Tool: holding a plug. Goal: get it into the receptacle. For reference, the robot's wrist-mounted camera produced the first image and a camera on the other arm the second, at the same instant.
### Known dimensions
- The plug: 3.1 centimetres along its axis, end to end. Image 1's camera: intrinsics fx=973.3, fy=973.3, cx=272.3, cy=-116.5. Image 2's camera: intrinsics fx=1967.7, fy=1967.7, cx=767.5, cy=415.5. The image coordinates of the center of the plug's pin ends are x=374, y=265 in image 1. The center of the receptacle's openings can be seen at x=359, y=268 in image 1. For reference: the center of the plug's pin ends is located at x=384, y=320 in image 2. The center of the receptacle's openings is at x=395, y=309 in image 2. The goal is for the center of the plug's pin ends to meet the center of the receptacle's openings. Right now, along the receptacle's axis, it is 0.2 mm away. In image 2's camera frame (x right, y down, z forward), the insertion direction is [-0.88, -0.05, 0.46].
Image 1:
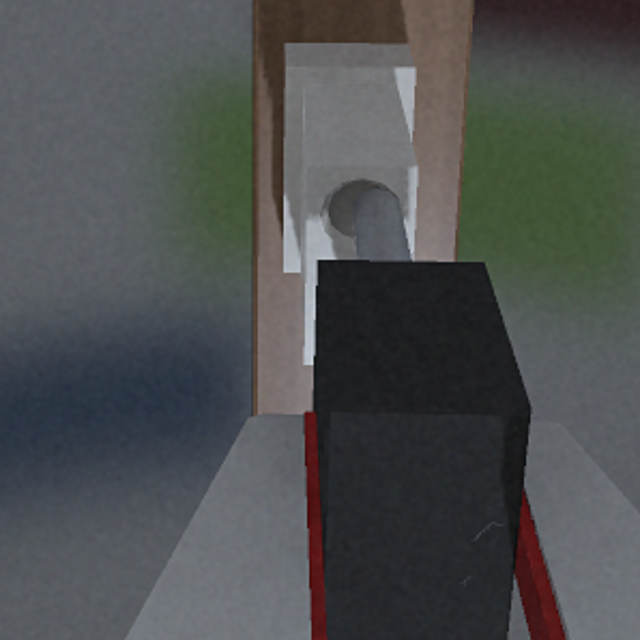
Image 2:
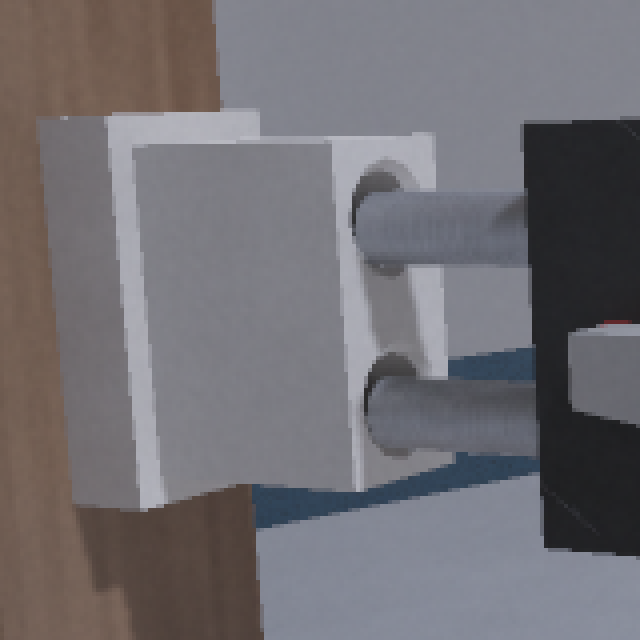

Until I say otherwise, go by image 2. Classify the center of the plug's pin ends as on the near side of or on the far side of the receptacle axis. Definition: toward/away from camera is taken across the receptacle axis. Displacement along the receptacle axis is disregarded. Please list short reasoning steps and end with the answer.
Image 2: leading end at x=384, y=320, receptacle at x=395, y=309
Image 1: leading end at x=374, y=265, receptacle at x=359, y=268
Let g be the gap along the axis, d the offset away from image 2's camera, and s the offset downward in image 2
s ≈ 0.7 mm
In image 2 it looks -0.7 mm out along the axis: 0.78 g + 0.62 d = -0.7
In image 1 it looks 1.5 mm across the axis (right is positive): -0.96 d + 0.27 s = 1.5
Solving: g = 0.2 mm, d = -1.4 mm
=> Near side
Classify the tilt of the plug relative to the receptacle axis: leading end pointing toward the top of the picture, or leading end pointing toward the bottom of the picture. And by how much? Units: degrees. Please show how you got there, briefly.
Leading end at x=384, y=320
10 mm back along its center line: x=510, y=324
If it were straight, that would be at x=511, y=324
The difference has a component of 0.5 px toward the top of the picture
At about 15.96 px/mm, that's 0.5 / 15.96 = 0.0 mm
Its tail end leans asin(0.0 / 10) = 0° that way
=> 0 degrees
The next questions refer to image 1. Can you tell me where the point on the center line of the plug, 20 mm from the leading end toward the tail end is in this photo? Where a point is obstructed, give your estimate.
x=398, y=431
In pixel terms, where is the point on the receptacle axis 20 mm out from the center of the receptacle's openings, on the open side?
x=380, y=434
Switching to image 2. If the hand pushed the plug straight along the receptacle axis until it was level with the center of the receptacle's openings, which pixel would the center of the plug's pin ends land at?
x=382, y=320
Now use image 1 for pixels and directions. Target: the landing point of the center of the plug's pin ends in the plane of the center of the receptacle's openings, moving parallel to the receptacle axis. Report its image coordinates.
x=373, y=264
